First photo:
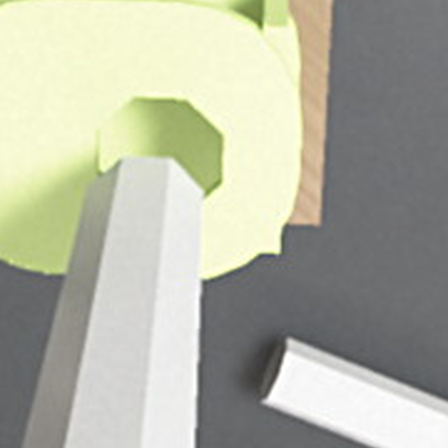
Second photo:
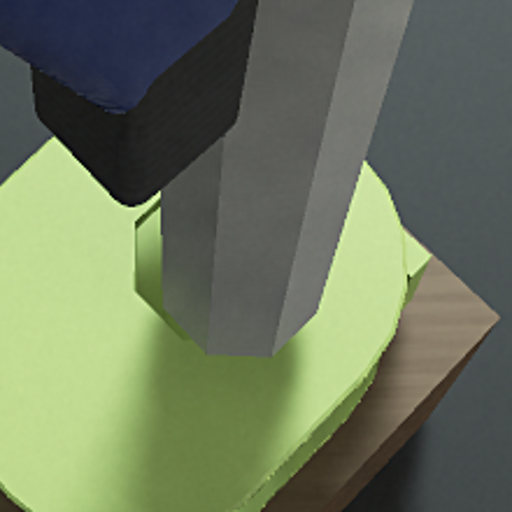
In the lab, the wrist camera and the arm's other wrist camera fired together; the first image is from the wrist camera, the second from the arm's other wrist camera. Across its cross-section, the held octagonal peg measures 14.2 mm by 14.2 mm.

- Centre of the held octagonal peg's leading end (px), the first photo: [144, 210]
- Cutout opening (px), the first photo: [160, 157]
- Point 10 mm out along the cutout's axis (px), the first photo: [152, 190]
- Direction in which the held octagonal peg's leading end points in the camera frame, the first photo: [0.04, -0.32, 0.95]
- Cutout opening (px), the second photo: [218, 256]
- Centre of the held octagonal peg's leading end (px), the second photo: [240, 278]
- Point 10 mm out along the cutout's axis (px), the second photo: [217, 230]
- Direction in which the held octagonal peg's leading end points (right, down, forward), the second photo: [0.03, 0.46, 0.89]
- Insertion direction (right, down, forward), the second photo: [0.06, 0.43, 0.90]
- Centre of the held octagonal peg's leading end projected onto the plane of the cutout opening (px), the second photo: [239, 294]
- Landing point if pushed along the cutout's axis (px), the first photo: [150, 185]
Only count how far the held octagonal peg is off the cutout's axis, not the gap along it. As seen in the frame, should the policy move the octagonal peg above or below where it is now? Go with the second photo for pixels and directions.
Above
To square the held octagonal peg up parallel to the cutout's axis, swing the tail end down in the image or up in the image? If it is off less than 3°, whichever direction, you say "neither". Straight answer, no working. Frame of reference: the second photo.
neither
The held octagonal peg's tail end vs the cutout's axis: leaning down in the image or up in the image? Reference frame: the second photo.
Up
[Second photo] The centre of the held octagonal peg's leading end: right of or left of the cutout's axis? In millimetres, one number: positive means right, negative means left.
2.0
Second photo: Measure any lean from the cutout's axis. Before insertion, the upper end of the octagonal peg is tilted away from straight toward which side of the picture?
Right
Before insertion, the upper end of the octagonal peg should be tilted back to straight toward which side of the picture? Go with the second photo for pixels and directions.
Left
